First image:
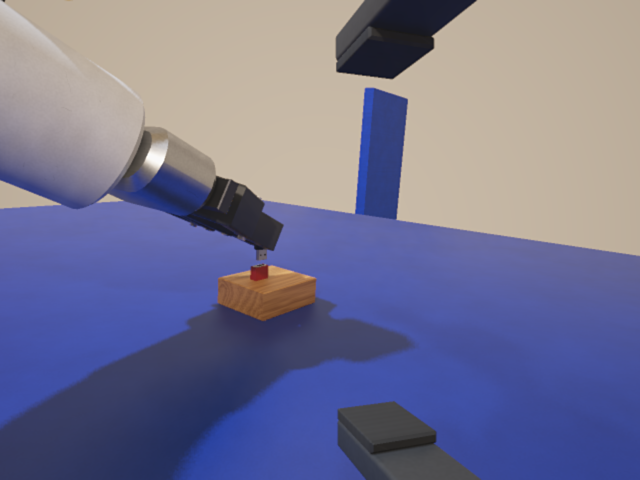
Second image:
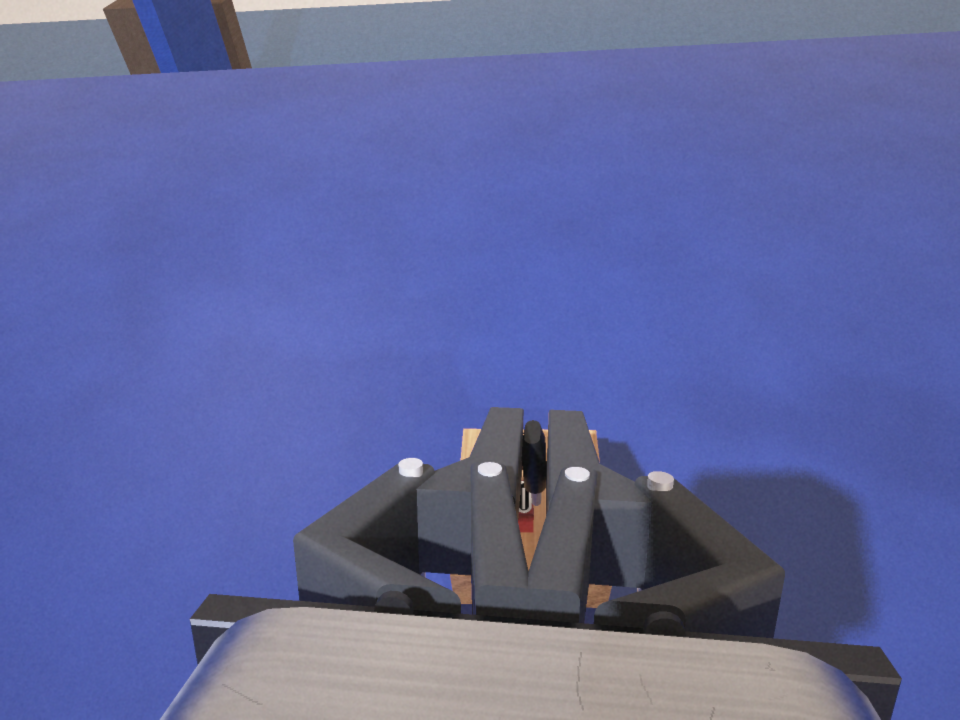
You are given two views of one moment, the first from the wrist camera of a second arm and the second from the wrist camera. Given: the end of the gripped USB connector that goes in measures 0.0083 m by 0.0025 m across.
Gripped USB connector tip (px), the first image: (261, 259)
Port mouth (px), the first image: (259, 265)
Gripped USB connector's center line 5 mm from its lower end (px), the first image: (261, 252)
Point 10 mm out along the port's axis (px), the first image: (260, 250)
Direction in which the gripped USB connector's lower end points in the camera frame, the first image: [-0.03, 0.99, 0.14]
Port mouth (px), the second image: (523, 496)
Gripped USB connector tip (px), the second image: (536, 492)
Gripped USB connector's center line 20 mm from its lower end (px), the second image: (533, 444)
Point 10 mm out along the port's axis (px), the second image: (523, 475)
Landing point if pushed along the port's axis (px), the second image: (536, 502)
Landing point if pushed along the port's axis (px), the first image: (261, 267)
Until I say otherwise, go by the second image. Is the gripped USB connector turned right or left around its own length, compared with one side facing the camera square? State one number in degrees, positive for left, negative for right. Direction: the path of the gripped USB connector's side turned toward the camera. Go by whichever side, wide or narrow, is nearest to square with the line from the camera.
5
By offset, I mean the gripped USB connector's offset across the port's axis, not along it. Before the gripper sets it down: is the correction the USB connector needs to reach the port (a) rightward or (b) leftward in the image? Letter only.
b
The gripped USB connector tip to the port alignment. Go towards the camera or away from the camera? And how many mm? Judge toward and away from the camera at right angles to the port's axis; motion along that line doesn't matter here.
Away, 1.8 mm
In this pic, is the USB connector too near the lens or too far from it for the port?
Too near
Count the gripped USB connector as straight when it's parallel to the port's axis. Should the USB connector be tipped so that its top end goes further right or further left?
right
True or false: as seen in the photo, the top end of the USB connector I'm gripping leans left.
True
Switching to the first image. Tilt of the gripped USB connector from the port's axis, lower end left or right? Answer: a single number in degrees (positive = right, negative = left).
1
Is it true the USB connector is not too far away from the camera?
Yes
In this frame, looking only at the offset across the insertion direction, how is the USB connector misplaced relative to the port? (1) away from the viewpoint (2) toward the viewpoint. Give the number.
2
